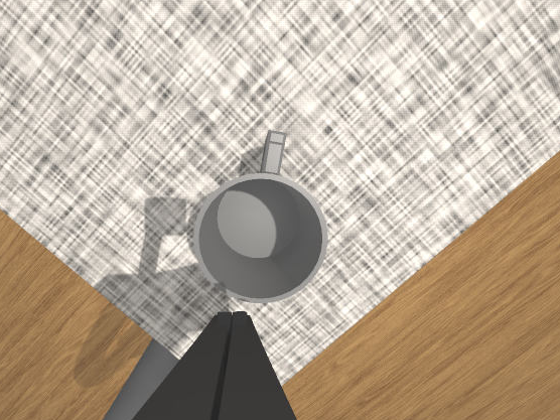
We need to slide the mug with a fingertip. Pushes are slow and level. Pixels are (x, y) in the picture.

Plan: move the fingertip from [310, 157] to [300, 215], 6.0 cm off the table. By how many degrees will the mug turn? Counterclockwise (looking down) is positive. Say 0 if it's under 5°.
-24

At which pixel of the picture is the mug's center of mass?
[260, 218]
